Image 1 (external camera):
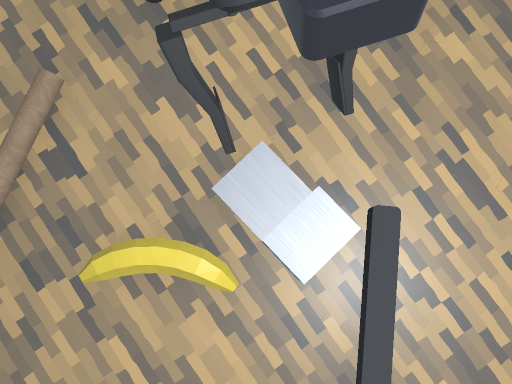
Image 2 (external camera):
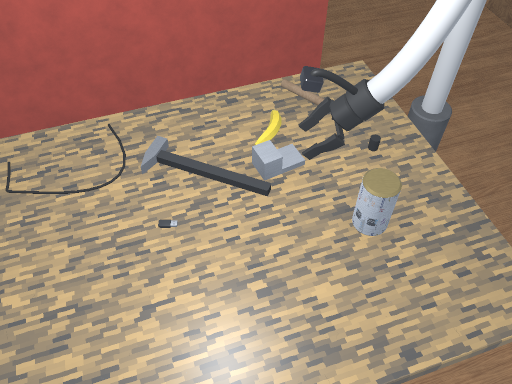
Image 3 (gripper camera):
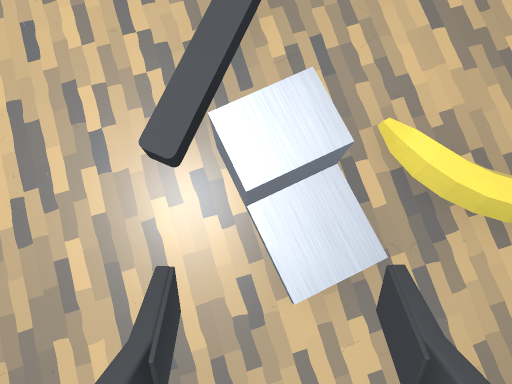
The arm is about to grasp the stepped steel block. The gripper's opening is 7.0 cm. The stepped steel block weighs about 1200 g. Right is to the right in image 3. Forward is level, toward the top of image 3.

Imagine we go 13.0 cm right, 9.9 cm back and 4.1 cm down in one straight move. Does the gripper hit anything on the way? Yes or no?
No
